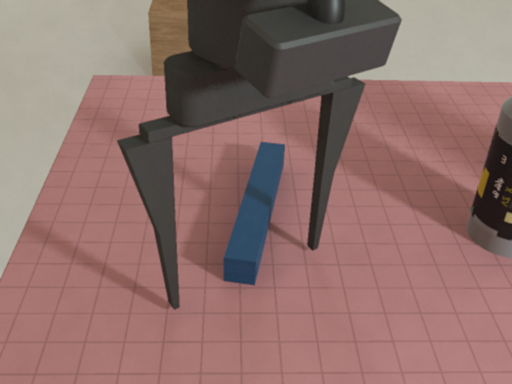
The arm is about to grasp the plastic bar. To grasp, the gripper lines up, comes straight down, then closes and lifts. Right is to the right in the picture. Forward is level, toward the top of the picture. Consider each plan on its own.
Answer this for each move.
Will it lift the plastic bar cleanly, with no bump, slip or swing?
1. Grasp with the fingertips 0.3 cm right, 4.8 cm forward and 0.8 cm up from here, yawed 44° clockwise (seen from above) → Yes
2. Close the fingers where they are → No
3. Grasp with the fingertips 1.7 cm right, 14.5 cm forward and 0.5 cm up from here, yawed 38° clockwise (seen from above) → No
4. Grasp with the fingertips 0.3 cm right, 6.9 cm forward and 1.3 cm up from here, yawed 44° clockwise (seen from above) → Yes
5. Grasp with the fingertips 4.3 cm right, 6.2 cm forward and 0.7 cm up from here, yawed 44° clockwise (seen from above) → Yes
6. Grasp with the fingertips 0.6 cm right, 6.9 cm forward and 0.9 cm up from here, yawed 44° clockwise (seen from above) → Yes
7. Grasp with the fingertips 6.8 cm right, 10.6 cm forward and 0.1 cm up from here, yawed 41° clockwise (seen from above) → No
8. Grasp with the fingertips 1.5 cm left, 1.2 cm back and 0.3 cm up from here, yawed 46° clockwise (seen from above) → No
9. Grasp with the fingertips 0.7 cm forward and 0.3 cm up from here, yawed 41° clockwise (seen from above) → Yes
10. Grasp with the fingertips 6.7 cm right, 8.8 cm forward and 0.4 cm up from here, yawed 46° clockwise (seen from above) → No
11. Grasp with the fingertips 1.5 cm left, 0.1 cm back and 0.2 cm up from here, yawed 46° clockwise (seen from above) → Yes
